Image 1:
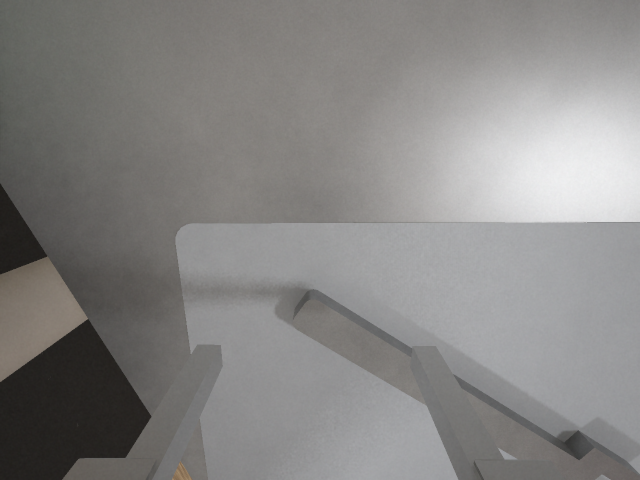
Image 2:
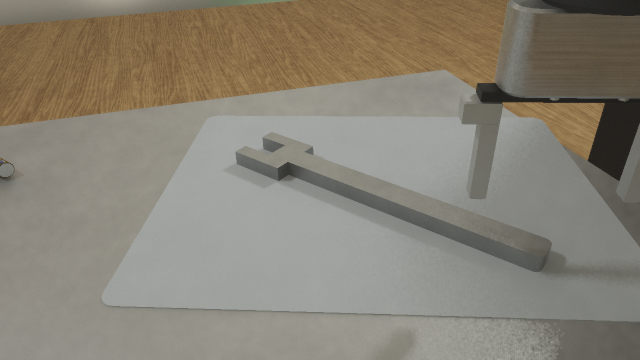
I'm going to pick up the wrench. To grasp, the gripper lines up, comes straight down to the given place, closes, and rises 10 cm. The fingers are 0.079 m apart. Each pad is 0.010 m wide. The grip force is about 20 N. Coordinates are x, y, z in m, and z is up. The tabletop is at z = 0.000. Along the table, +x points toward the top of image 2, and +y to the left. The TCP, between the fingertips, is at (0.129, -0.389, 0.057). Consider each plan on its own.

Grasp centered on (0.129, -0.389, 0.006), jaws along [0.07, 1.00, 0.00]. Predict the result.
It slips out as the fingers close.

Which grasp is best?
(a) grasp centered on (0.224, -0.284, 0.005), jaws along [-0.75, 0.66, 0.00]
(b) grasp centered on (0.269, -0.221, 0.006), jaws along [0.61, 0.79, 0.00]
(a)

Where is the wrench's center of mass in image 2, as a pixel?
(362, 187)
